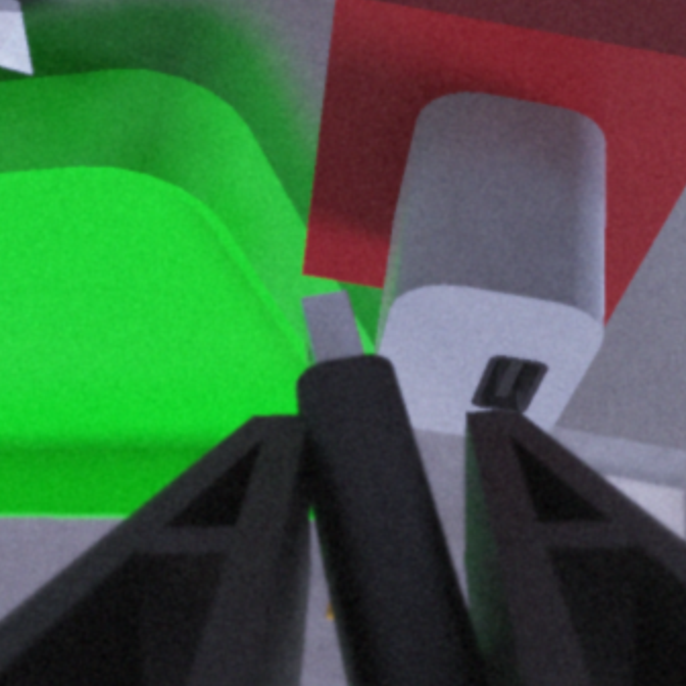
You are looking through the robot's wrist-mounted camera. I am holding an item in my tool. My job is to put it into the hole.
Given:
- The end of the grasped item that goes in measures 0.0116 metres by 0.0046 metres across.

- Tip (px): (326, 334)
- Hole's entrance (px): (508, 385)
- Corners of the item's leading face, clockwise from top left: (299, 295), (347, 287), (351, 371), (306, 379)
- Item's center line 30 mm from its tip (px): (393, 602)
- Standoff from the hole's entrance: 8.9 mm
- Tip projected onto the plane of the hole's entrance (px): (339, 259)

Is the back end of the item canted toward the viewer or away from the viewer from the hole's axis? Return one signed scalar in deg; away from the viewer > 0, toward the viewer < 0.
-16

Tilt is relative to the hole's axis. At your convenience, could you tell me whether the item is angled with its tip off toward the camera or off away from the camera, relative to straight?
Away

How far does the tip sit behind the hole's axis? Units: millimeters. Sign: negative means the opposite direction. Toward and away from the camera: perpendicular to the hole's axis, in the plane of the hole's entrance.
-23.2

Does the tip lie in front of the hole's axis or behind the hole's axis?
In front

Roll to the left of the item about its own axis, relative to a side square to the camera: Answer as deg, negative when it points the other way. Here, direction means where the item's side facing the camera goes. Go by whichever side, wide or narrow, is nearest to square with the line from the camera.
-7

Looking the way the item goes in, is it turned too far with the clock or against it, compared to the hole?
Against it

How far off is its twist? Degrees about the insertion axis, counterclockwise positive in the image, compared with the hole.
+8

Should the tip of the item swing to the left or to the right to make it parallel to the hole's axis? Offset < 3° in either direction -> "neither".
Right

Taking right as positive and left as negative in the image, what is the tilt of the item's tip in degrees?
-19°

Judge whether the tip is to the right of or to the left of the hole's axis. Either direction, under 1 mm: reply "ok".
Left
